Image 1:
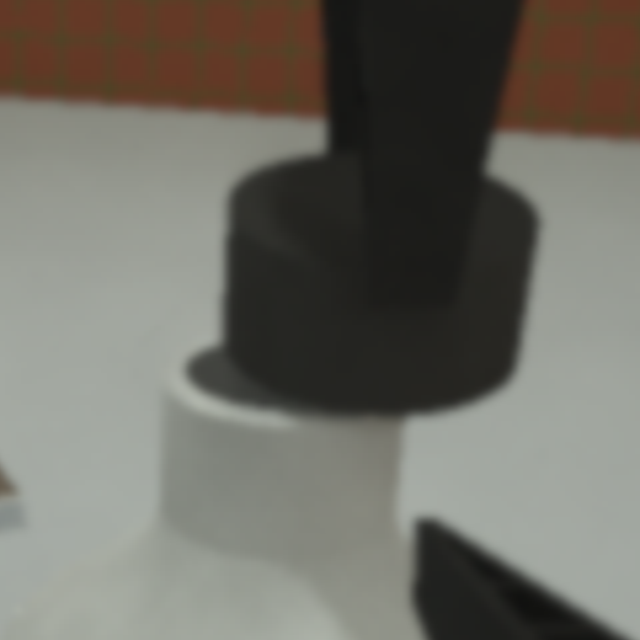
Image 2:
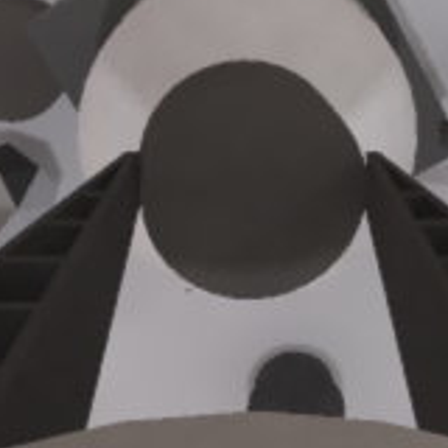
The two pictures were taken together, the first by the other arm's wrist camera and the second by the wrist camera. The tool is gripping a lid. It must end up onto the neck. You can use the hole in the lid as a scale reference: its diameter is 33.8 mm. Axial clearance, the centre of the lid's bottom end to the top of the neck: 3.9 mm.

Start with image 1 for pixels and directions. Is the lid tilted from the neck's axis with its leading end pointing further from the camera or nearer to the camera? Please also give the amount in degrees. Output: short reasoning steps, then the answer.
If it were straight, the lid would be seen about 69° from end-on
It's seen about 63° from end-on
Its tail end leans 69 - 63 = 6° nearer to the camera, so its leading end points further from the camera
So: further, 6 deg
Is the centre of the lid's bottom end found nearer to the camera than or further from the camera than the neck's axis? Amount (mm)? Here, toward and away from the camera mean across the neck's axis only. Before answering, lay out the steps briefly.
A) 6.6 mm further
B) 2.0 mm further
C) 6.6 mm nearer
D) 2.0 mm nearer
Image 1: leading end at (368, 344), neck at (284, 372)
Image 2: leading end at (242, 161), neck at (246, 209)
Let g be the gap along the axis, d the offset away from image 1's camera, and s the offset to the right in image 1
s ≈ 10.7 mm
In image 1 it looks 4.2 mm out along the axis: 0.93 g + 0.37 d - 0.01 s = 4.2
In image 2 it looks -0.8 mm across the axis (right is positive): -0.99 d + 0.11 s = -0.8
Solving: g = 3.8 mm, d = 2.0 mm
So: B
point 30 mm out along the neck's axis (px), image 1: (296, 145)
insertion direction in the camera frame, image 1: [-0.01, 0.91, 0.42]
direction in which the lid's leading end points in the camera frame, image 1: [-0.02, 0.85, 0.53]
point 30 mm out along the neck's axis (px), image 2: (245, 271)
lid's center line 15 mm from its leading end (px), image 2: (252, 186)
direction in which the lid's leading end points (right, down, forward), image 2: [-0.12, -0.24, 0.96]
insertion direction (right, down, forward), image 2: [0.00, -0.25, 0.97]
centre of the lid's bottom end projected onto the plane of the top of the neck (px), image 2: (242, 155)
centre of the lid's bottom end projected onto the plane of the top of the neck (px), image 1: (366, 371)
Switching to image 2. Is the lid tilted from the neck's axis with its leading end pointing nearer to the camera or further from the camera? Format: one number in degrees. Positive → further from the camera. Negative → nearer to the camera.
0
